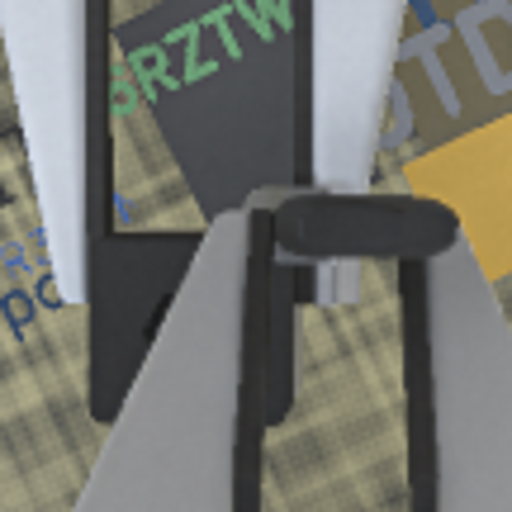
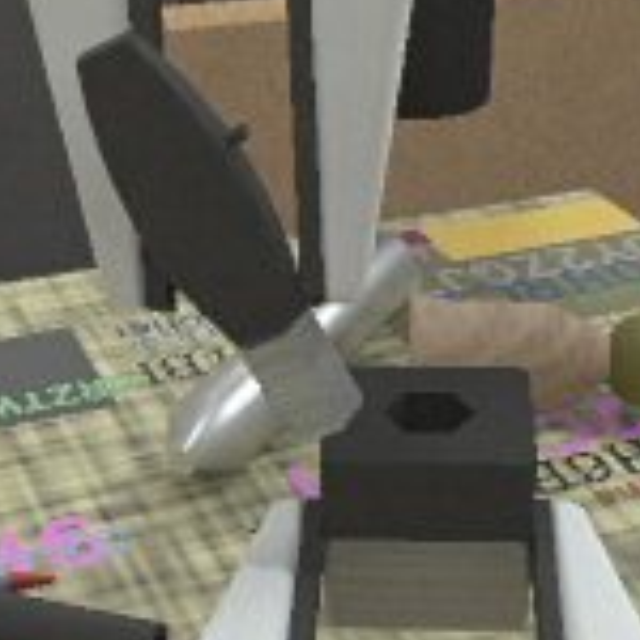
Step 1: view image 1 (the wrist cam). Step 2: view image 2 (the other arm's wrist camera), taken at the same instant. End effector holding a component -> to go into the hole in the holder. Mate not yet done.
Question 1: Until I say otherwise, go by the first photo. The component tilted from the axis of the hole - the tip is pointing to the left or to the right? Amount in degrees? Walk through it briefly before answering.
Tip at (270, 224)
30 mm back along its center line: (375, 226)
If it were straight, that would be at (236, 242)
The difference has a component of 136.8 px to the right
At about 10.54 px/mm, that's 136.8 / 10.54 = 13.0 mm
Its tail end leans asin(13.0 / 30) = 26° that way, so its tip points to the left
Answer: Left, 26°
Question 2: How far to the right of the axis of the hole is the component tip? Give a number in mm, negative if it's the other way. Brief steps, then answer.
Tip at (270, 224), hole at (186, 332)
Gap along the axis ≈ 6.7 mm
Pushed straight in, it lands at (276, 221)
Its miss has a component of 90.2 px to the right
Scale that way ≈ 8.53 px/mm
Offset = 90.2 / 8.53 = 10.6 mm
Answer: 10.6
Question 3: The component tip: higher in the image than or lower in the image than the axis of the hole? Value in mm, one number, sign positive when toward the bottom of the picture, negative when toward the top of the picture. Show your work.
Tip at (270, 224), hole at (186, 332)
Gap along the axis ≈ 6.7 mm
Pushed straight in, it lands at (276, 221)
Its miss has a component of 112.0 px toward the top of the picture
Scale that way ≈ 8.56 px/mm
Offset = 112.0 / 8.56 = 13.1 mm
Answer: -13.1
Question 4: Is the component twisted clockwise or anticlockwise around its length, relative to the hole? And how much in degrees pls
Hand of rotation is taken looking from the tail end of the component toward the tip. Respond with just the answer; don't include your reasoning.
Clockwise, 1°
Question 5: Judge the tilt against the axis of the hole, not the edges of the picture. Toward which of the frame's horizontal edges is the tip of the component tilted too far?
Toward the bottom edge
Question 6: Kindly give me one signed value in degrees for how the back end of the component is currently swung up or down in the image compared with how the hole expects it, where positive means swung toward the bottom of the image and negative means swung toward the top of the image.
-3°
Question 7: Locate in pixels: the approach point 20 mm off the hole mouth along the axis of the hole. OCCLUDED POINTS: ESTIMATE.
(156, 355)
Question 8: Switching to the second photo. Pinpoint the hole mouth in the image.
(428, 412)
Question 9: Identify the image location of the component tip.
(325, 416)
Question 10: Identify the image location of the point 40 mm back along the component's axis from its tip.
(117, 68)
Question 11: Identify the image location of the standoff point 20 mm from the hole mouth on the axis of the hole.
(431, 245)
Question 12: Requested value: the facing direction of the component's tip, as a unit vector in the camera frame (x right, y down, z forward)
[0.43, 0.73, 0.54]
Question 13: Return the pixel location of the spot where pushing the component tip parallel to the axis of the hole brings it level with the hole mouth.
(327, 472)
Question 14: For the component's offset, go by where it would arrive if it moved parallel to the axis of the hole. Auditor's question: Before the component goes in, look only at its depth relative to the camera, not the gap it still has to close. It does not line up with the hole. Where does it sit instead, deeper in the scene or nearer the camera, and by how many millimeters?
Nearer the camera, 12.6 mm
